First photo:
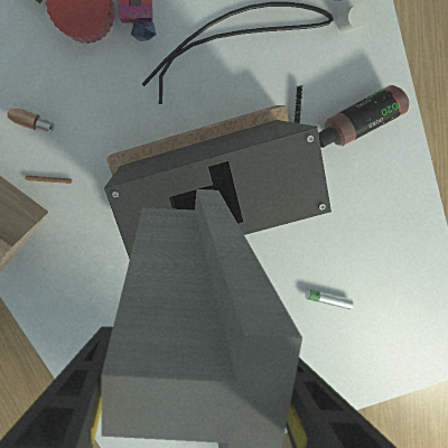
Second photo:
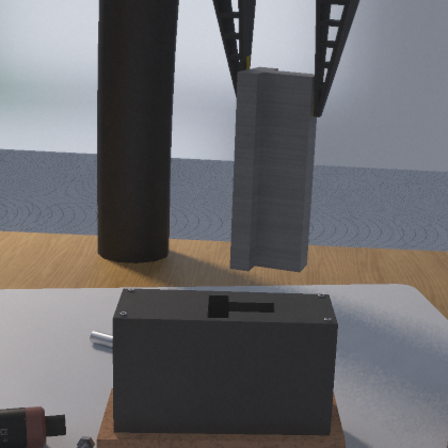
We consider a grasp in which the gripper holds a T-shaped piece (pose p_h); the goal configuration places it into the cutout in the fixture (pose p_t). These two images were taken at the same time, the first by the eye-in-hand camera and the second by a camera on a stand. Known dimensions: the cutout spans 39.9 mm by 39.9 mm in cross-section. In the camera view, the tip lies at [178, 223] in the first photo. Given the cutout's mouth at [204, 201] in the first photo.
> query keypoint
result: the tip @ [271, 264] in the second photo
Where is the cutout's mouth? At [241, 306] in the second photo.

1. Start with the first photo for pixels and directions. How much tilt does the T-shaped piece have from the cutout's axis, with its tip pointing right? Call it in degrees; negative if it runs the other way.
0.4

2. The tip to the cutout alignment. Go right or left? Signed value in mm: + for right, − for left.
17.1

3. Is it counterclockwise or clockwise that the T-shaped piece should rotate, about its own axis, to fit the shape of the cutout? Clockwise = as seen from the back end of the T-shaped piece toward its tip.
counterclockwise

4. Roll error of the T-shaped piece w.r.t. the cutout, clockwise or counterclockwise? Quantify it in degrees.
clockwise, 19.4°
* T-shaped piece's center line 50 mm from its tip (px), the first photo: [182, 268]
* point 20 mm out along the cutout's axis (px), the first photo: [208, 211]
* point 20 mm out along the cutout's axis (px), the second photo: [242, 275]
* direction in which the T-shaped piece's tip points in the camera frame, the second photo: [-0.07, 0.95, 0.32]
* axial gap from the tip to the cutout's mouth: 27.7 mm
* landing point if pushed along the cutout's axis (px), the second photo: [269, 308]
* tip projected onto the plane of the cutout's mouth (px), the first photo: [176, 207]
